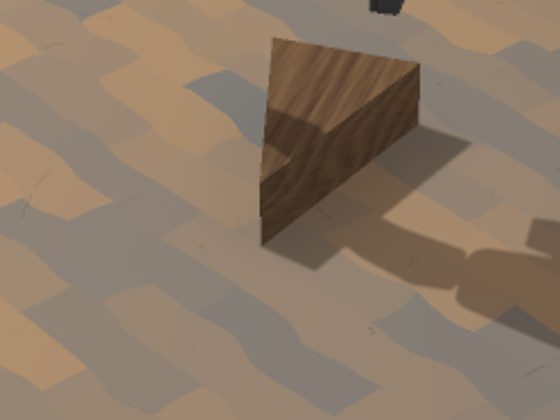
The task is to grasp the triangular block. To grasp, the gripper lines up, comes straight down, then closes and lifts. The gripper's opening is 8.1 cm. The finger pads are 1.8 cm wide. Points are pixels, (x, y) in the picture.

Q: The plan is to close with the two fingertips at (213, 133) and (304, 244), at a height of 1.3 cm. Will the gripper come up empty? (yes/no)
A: no
